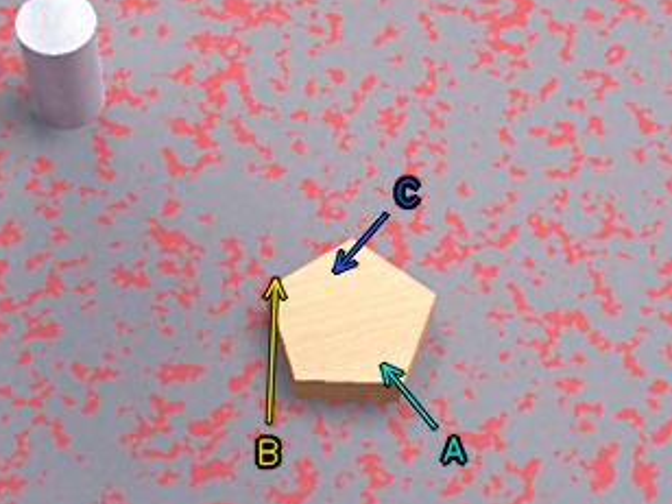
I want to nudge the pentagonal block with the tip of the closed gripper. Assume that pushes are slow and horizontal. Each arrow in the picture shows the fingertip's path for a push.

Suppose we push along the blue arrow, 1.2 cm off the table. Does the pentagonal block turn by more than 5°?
Yes.
